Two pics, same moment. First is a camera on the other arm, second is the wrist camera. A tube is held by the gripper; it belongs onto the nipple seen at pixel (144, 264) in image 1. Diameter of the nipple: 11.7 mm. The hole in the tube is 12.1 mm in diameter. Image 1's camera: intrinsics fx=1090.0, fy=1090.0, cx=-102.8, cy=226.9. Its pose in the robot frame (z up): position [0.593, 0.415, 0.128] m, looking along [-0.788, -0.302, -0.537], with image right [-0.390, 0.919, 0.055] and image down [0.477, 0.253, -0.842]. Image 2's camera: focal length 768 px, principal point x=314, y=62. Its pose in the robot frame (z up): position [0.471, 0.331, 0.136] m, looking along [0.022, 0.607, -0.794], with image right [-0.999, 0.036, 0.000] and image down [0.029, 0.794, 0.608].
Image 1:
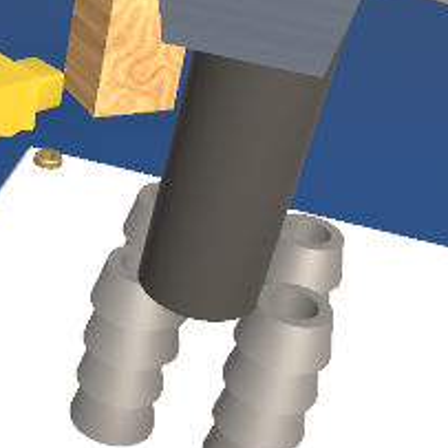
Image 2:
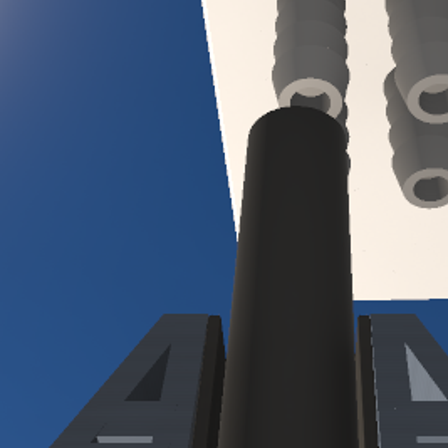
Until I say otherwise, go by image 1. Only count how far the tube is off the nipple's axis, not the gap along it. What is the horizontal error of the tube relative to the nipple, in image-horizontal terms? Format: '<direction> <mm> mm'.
right 6.8 mm

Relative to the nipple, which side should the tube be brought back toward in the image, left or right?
Left

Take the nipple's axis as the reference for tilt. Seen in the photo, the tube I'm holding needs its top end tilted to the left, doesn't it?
Yes

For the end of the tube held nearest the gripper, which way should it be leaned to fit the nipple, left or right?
left

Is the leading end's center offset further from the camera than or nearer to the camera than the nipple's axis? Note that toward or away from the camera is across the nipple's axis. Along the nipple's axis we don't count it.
nearer

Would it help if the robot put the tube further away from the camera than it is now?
Yes
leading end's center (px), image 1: x=196, y=286
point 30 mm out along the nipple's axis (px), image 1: x=191, y=42
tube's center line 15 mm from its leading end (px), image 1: x=227, y=181
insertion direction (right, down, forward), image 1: [-0.06, 0.84, 0.54]
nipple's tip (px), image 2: x=310, y=103
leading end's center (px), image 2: x=297, y=140
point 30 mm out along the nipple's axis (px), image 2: x=309, y=276
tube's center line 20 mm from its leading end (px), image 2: x=294, y=251
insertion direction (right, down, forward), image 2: [0.00, -0.61, 0.79]
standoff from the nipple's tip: 0.4 mm
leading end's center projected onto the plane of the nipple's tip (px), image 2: x=297, y=139
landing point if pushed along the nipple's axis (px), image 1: x=196, y=288

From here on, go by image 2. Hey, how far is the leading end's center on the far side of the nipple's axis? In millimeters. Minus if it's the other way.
7.1
